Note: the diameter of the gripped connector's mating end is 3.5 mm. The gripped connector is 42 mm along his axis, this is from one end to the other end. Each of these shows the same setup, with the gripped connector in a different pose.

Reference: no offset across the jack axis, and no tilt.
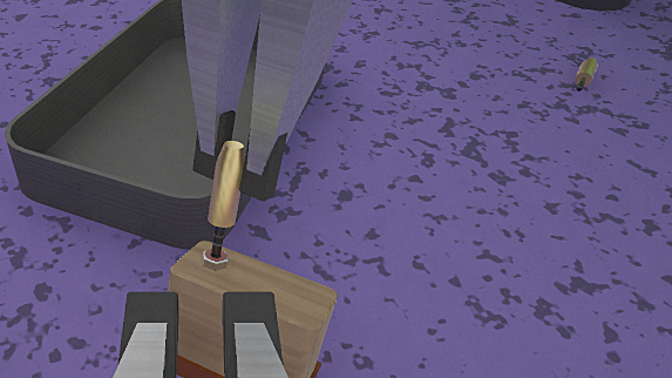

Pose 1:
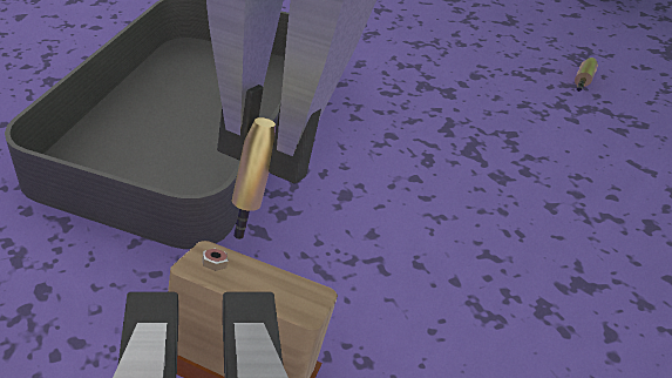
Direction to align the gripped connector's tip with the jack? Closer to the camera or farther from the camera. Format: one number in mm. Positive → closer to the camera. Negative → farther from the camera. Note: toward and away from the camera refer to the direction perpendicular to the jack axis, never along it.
-5.6
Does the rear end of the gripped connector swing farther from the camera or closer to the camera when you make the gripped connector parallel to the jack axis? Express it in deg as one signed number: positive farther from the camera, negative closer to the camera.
3
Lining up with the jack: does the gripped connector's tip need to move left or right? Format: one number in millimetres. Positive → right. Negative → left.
-6.8

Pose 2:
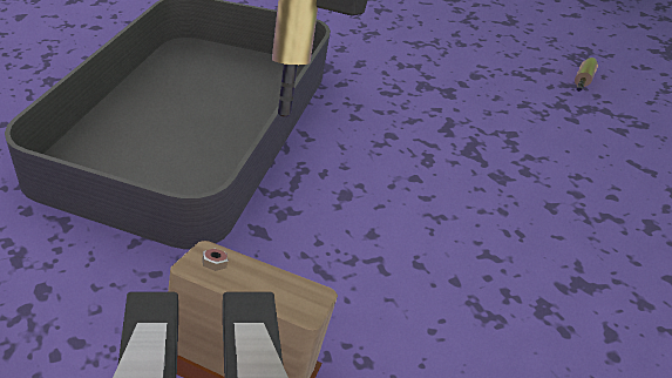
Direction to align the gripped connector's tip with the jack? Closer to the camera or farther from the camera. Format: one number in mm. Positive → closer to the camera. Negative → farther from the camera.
-24.0
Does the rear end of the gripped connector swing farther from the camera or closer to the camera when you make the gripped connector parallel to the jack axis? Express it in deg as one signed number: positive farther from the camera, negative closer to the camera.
-3
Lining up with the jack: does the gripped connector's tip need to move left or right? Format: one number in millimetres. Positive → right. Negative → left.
-12.8
